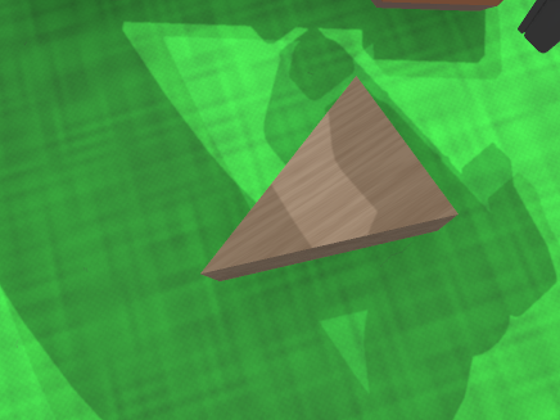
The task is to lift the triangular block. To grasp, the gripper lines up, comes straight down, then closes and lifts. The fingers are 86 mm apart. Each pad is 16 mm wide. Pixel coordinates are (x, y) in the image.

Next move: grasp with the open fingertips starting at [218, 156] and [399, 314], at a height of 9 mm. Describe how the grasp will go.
It's held firmly, and lifts cleanly.
